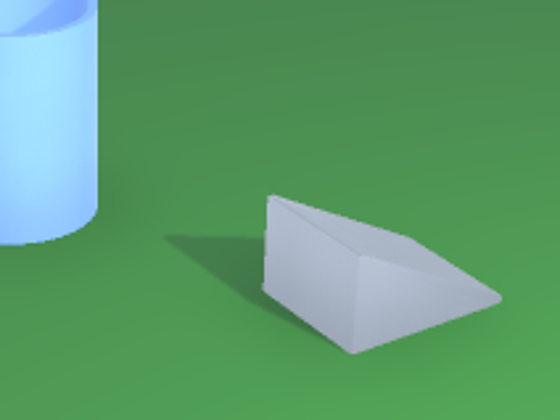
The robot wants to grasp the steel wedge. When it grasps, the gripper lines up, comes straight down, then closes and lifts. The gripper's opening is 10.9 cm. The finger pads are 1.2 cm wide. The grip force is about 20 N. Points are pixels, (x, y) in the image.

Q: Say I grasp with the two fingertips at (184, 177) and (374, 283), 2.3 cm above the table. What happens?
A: A finger hits the steel wedge on the way in.
